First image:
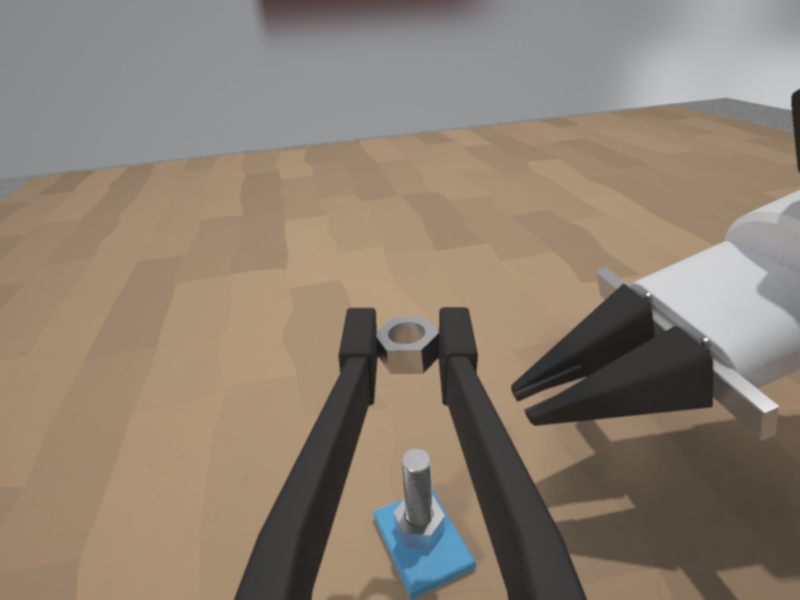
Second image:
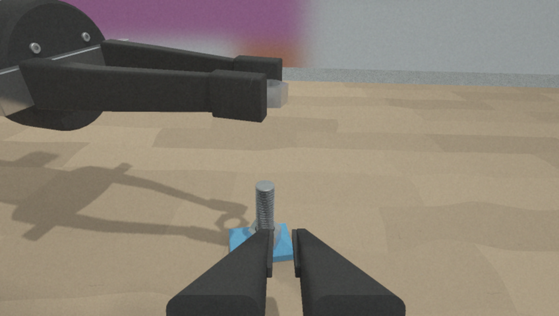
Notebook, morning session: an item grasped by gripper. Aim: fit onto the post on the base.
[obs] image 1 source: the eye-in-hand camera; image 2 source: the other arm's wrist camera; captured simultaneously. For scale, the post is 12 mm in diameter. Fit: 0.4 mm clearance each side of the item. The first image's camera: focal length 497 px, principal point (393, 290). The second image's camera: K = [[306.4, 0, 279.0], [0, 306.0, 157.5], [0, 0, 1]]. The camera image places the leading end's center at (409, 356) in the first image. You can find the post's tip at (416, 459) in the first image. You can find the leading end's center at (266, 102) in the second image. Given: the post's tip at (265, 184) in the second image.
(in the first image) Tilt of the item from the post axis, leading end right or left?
Right
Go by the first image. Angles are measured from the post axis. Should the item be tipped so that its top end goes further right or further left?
right
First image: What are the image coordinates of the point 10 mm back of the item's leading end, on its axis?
(406, 333)
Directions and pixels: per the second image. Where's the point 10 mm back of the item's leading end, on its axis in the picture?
(267, 83)
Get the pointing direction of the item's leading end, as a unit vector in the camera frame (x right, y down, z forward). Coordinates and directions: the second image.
[-0.04, 0.90, 0.44]
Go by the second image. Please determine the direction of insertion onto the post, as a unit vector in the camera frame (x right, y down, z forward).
[-0.03, 0.87, 0.48]
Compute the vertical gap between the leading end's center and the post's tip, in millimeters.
51
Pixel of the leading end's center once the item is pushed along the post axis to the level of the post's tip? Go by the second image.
(266, 184)
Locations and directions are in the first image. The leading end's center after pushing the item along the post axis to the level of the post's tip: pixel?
(414, 458)
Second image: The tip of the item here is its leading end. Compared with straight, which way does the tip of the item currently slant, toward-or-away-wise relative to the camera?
Toward the camera
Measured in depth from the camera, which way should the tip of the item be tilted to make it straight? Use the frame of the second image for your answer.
Away from the camera
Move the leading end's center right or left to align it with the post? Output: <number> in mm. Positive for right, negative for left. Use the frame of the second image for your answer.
-1
